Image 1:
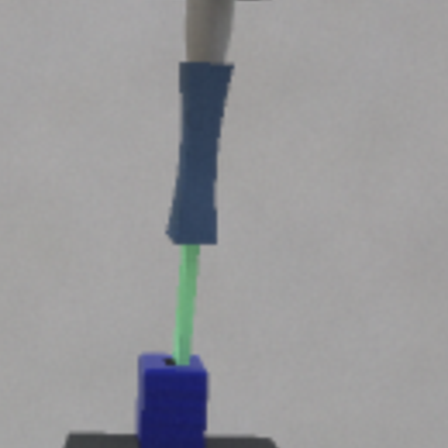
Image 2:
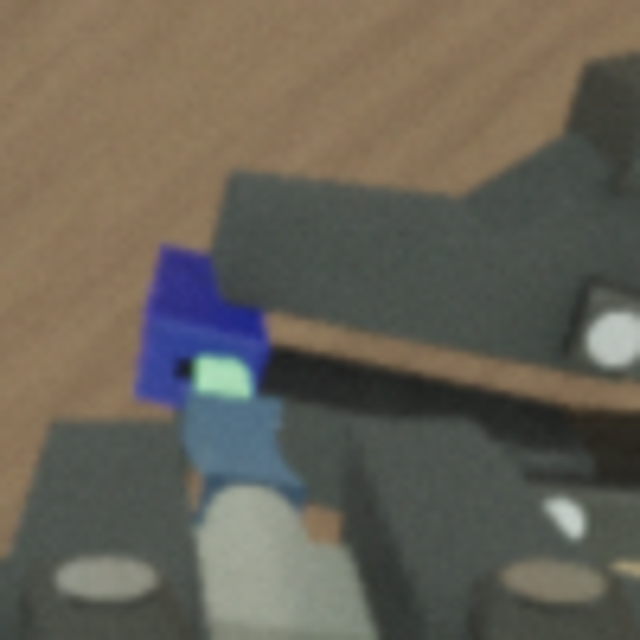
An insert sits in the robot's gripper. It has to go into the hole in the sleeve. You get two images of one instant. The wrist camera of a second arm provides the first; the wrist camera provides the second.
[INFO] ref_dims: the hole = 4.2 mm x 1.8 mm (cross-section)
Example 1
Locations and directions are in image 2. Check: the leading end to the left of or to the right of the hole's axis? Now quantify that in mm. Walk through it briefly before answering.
Leading end at (218, 368), hole at (200, 372)
Gap along the axis ≈ 0.3 mm
Pushed straight in, it lands at (218, 367)
Its miss has a component of 17.4 px right
Scale that way ≈ 12.55 px/mm
Offset = 17.4 / 12.55 = 1.4 mm
=> right, 1.4 mm
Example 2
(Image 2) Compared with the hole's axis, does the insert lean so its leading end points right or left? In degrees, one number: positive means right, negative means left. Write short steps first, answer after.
Leading end at (218, 368)
30 mm back along its center line: (248, 507)
If it were straight, that would be at (219, 511)
The difference has a component of 29.2 px right
At about 15.35 px/mm, that's 29.2 / 15.35 = 1.9 mm
Its rear end leans asin(1.9 / 30) = 4° that way, so its leading end points left
=> -4
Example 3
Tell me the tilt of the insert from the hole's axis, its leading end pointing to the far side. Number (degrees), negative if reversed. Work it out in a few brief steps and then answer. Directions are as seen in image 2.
If it were straight, the insert would be seen about 18° from end-on
It's seen about 18° from end-on
Its rear end leans 18 - 18 = 0°
=> 0
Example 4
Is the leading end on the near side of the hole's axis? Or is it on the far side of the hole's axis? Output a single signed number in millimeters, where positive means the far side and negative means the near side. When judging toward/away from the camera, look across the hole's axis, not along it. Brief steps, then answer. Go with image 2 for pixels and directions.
Image 2: leading end at (218, 368), hole at (200, 372)
Image 1: leading end at (181, 361), hole at (172, 361)
Let g be the gap along the axis, d the offset away from image 2's camera, and s the offset to the right in image 2
s ≈ 1.4 mm
In image 2 it looks -0.4 mm out along the axis: 0.31 g + 0.95 d - 0.01 s = -0.4
In image 1 it looks 0.0 mm out along the axis: 0.98 g - 0.06 d - 0.18 s = 0.0
Solving: g = 0.2 mm, d = -0.5 mm
=> -0.5
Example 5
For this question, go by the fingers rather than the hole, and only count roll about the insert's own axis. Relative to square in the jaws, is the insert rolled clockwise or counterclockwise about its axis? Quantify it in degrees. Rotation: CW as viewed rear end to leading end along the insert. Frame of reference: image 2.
Can't tell exactly from this view: somewhere between 17° clockwise and 15° counterclockwise. I'd look again from closer, or from another side.
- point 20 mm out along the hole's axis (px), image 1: (182, 175)
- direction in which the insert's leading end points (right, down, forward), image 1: [-0.05, 0.94, 0.34]
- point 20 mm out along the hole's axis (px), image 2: (199, 461)
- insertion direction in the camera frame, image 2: [0.07, -0.32, 0.94]
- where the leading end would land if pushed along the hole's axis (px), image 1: (180, 364)
